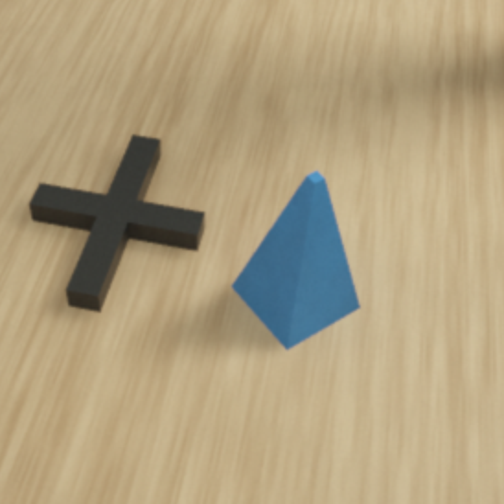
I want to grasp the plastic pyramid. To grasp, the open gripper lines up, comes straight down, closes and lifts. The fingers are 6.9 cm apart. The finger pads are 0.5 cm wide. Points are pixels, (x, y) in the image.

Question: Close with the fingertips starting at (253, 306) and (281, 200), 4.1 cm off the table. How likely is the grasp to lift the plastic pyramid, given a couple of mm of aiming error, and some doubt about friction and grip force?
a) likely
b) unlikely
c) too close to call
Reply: b
